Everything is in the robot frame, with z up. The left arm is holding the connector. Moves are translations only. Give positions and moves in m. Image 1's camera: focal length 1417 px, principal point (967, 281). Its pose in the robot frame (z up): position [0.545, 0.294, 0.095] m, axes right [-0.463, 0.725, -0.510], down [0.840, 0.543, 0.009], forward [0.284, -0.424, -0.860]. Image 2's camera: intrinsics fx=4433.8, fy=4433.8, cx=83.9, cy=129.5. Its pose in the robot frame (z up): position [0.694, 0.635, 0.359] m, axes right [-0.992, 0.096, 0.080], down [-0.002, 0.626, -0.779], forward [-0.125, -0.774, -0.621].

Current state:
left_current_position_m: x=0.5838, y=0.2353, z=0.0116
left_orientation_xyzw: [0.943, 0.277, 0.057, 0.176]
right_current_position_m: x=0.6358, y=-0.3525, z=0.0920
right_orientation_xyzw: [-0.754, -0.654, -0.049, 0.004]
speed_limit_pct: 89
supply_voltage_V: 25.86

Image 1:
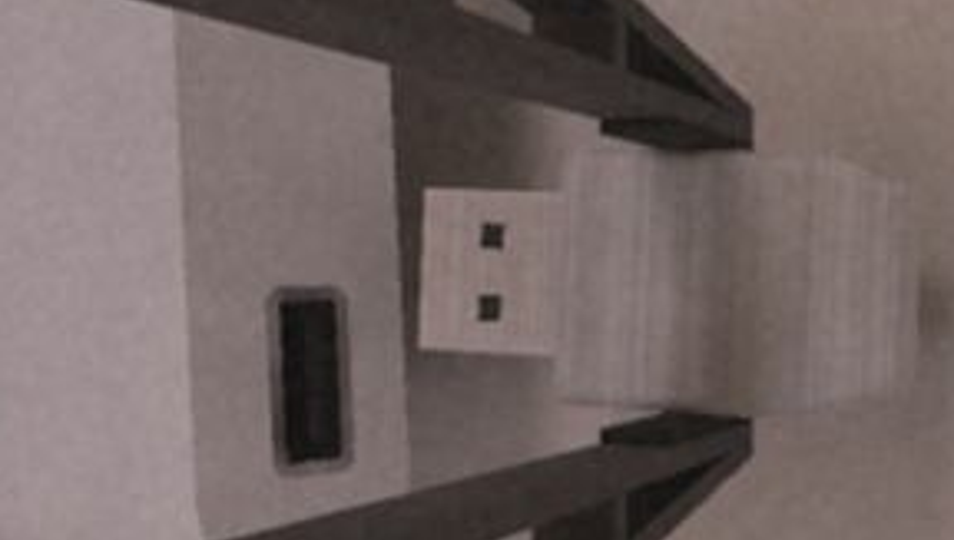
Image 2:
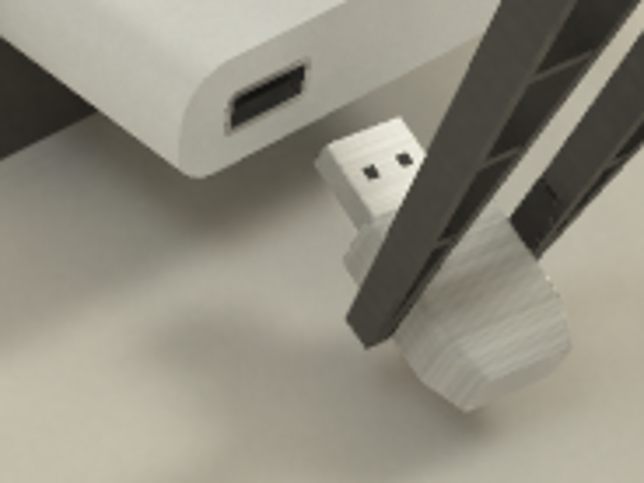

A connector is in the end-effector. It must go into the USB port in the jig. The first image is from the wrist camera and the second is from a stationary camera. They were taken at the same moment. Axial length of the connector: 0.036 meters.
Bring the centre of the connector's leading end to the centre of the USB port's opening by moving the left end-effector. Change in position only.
x=0.0112, y=-0.0020, z=0.0050
